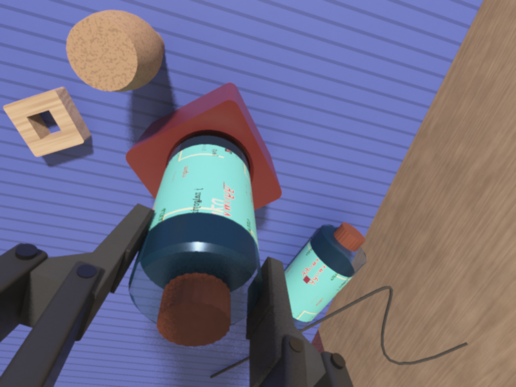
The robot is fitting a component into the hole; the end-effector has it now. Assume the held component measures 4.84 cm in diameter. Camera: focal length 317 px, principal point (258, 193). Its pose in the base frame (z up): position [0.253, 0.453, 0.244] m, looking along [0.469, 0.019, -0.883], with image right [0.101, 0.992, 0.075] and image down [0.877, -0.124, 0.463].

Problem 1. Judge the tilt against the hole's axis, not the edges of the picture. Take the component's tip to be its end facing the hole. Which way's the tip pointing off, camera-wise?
Toward the camera.
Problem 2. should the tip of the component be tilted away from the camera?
yes
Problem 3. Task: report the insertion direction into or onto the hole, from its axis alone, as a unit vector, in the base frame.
[0.00, 0.00, -1.00]
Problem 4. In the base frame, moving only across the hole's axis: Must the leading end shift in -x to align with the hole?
No
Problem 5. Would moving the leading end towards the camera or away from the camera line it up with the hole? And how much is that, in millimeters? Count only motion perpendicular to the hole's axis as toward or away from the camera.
Away, 2 mm
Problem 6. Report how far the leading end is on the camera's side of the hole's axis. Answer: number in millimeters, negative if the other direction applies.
2
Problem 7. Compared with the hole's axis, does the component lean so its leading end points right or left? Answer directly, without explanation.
Left
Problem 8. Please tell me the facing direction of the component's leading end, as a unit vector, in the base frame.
[-0.10, 0.00, -1.00]
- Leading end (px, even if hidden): (208, 171)
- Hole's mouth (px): (210, 172)
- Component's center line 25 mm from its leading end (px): (206, 194)
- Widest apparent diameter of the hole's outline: 82 px
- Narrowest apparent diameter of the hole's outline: 73 px
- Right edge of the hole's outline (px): (249, 178)
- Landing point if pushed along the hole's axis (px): (209, 169)
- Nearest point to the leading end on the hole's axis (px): (210, 174)
